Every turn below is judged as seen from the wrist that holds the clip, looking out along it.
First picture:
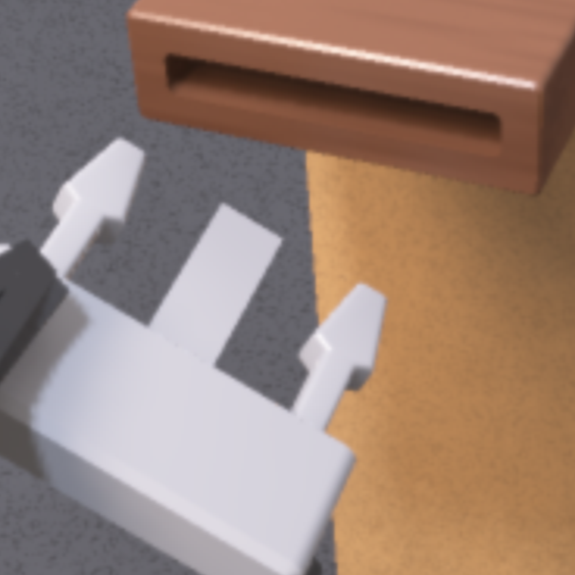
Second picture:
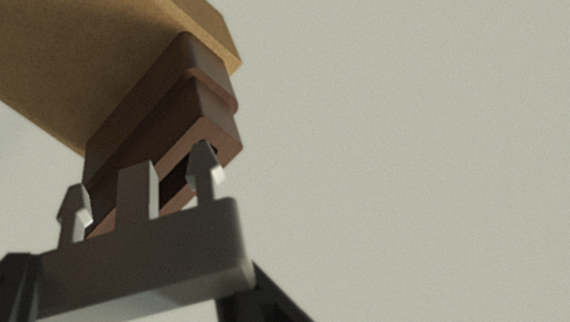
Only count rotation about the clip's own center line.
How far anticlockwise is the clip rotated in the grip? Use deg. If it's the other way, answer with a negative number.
23
